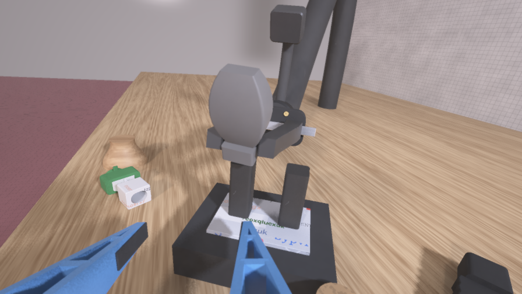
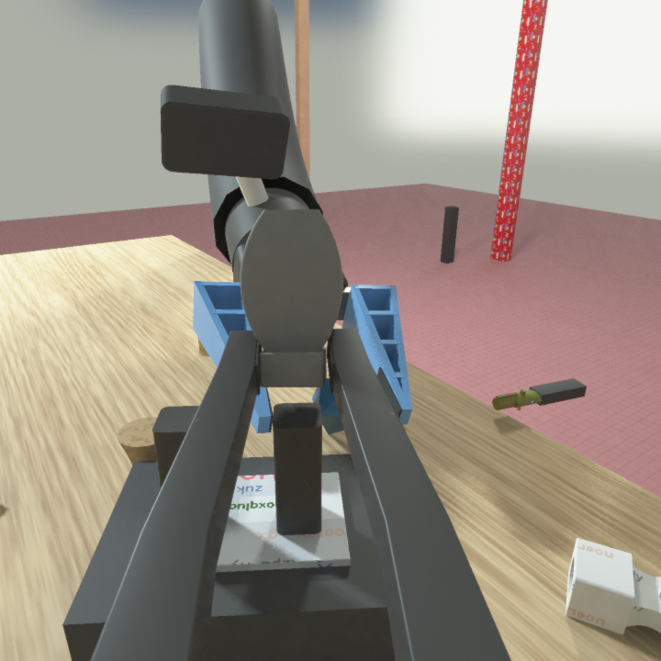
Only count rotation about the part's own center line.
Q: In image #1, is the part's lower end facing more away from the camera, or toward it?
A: Away
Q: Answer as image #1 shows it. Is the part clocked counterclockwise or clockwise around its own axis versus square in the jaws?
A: Clockwise
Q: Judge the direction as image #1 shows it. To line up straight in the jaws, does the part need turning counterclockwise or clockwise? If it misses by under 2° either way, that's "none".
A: Counterclockwise
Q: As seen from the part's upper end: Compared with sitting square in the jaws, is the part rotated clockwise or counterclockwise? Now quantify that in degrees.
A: Clockwise, 6°
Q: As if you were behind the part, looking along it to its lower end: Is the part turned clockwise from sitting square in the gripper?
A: Yes
